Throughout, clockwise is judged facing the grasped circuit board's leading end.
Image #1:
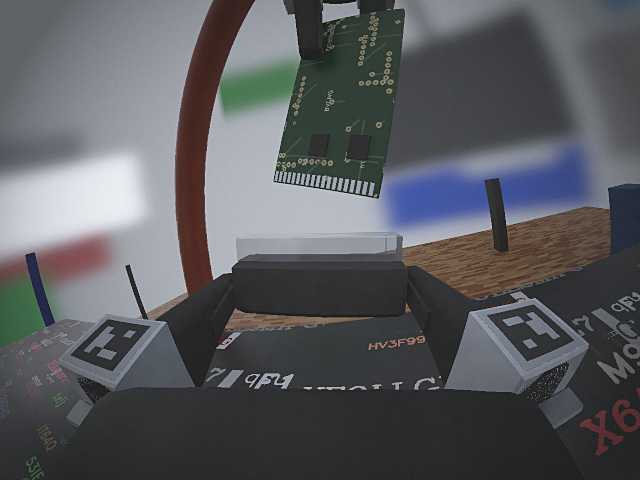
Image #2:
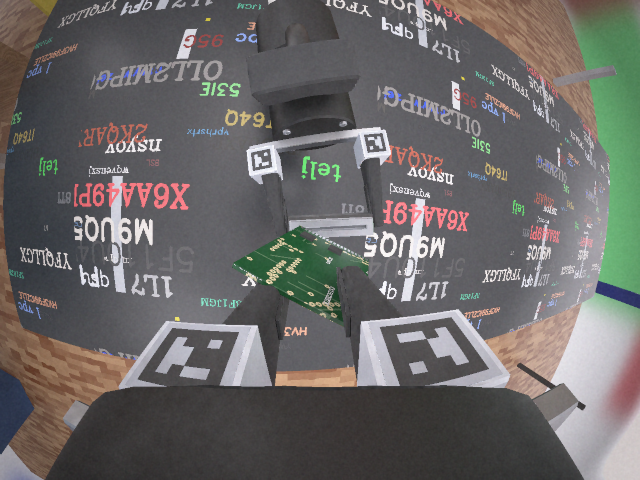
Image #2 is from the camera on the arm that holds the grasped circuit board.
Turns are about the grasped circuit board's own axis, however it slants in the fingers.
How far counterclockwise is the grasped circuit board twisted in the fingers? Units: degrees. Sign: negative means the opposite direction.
27
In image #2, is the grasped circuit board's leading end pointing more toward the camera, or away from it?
away
